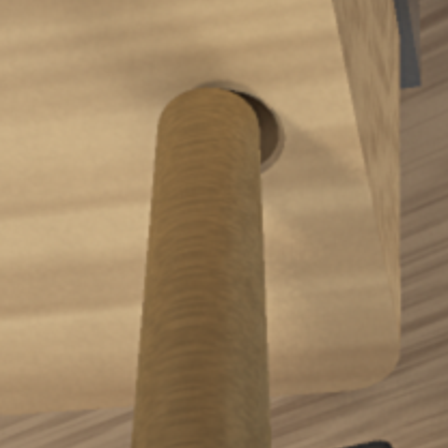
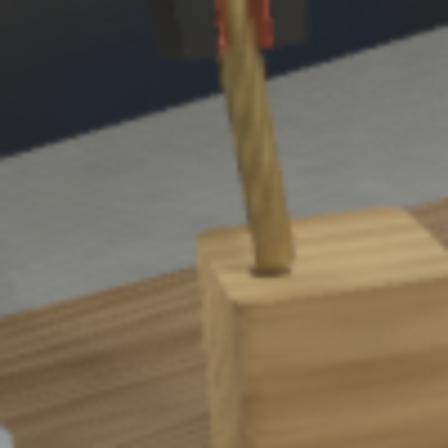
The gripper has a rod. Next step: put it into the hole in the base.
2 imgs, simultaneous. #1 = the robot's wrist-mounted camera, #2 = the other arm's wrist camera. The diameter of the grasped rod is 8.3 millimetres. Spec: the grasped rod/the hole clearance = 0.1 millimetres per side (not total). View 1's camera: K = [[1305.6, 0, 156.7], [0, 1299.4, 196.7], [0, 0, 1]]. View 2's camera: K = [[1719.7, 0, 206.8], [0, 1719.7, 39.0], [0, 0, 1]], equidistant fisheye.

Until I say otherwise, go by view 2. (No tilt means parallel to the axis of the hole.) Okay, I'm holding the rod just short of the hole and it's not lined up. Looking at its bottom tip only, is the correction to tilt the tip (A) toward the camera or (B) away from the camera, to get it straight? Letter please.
A
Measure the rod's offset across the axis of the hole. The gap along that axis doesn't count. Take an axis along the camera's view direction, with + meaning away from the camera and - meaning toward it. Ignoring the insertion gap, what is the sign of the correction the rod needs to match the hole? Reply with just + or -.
+
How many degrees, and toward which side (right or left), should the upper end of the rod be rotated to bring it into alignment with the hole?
6° to the right
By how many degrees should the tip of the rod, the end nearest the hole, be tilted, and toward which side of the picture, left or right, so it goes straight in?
6° to the left
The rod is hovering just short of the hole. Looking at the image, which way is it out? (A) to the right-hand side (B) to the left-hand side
A
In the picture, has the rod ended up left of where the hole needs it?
No
